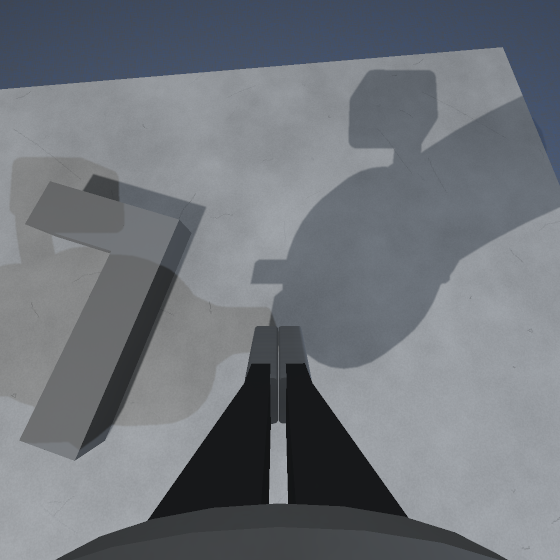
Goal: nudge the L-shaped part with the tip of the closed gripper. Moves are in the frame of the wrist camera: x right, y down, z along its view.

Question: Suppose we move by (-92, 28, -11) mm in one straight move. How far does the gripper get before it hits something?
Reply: About 68 mm
